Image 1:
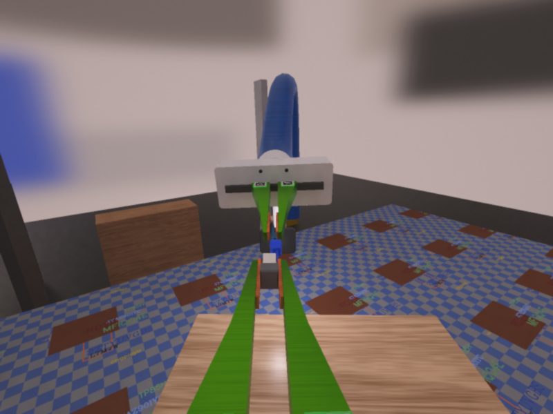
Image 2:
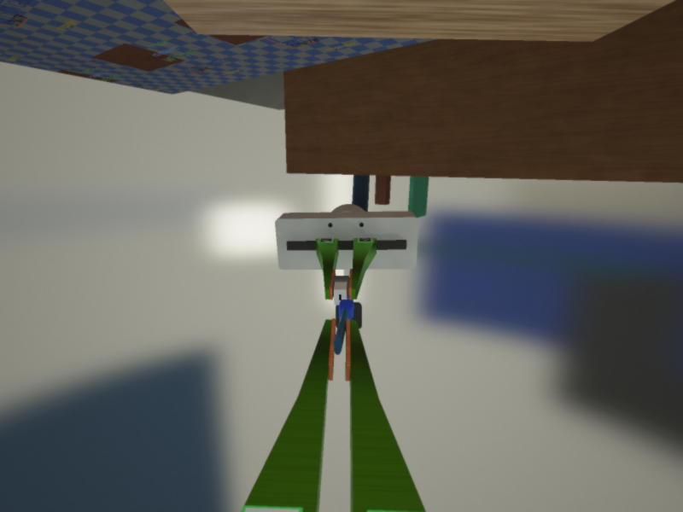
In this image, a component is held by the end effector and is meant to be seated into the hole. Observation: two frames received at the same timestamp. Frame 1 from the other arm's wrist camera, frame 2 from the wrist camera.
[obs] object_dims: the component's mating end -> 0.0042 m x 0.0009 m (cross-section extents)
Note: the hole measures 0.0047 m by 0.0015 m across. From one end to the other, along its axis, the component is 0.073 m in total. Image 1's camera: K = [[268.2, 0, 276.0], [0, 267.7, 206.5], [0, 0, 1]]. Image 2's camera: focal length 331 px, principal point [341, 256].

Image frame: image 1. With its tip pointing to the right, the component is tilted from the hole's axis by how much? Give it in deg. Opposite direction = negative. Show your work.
Tip at [278, 259]
50 mm back along its center line: [273, 235]
If it were straight, that would be at [276, 229]
The difference has a component of 3.1 px to the left
At about 1.08 px/mm, that's 3.1 / 1.08 = 2.9 mm
Its back end leans asin(2.9 / 50) = 3° that way, so its tip points to the right
=> 3

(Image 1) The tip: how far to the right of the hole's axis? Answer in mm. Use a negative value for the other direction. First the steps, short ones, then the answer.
Tip at [278, 259], hole at [269, 260]
Gap along the axis ≈ 0.4 mm
Pushed straight in, it lands at [278, 260]
Its miss has a component of 8.7 px to the right
Scale that way ≈ 1.34 px/mm
Offset = 8.7 / 1.34 = 6.5 mm
=> 6.5

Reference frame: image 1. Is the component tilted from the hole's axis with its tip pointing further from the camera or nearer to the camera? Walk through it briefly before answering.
Tip at [278, 259]
50 mm back along its center line: [273, 235]
If it were straight, that would be at [276, 229]
The difference has a component of 5.1 px further from the camera
At about 0.96 px/mm, that's 5.1 / 0.96 = 5.3 mm
Its back end leans asin(5.3 / 50) = 6° that way, so its tip points nearer to the camera
=> Nearer

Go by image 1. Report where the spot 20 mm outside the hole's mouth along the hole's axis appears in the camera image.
[269, 246]

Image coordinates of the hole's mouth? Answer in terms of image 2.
[340, 297]

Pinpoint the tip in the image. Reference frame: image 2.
[349, 297]

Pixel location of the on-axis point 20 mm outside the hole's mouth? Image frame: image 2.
[338, 310]

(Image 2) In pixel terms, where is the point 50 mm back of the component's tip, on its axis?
[342, 327]

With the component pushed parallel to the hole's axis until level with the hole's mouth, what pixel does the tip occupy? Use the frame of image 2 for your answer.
[349, 297]
